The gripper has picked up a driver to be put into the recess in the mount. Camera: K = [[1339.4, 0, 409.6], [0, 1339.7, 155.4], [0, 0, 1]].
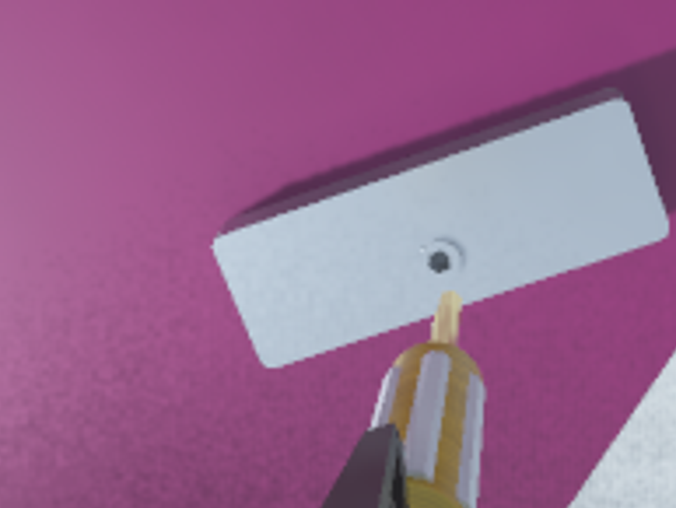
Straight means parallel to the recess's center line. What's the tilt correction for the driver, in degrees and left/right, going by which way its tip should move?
3° left
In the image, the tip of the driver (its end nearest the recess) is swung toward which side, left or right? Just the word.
right
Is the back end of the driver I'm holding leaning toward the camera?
Yes.
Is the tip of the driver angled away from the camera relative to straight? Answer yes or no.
yes
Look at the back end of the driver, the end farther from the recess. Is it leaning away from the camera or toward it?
Toward it
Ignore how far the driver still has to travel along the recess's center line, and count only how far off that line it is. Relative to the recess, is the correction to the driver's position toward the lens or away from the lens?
Away from the lens
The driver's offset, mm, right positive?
2 mm
